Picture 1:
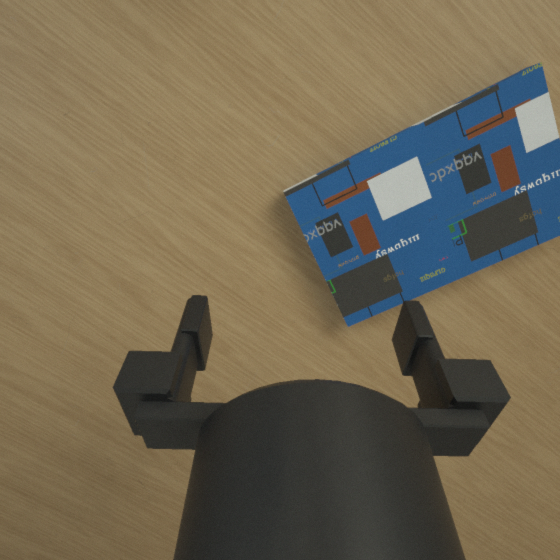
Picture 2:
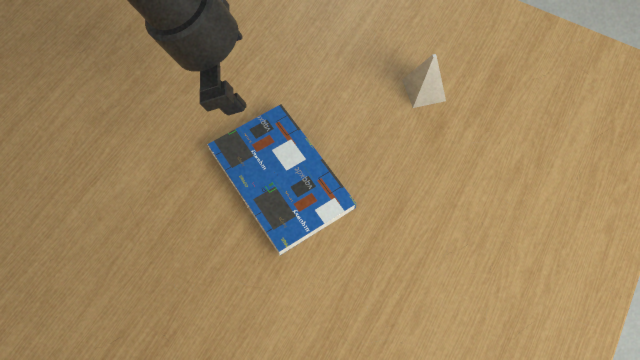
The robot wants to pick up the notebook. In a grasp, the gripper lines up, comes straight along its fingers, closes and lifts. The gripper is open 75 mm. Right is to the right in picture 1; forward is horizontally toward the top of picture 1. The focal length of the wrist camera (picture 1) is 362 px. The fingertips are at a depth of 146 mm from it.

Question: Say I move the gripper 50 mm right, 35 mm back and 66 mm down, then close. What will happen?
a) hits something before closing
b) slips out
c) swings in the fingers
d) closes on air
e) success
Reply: d

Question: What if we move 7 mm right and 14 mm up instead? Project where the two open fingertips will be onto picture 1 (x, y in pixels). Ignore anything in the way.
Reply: (223, 331) and (428, 337)

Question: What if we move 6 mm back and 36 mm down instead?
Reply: (224, 298) and (374, 302)
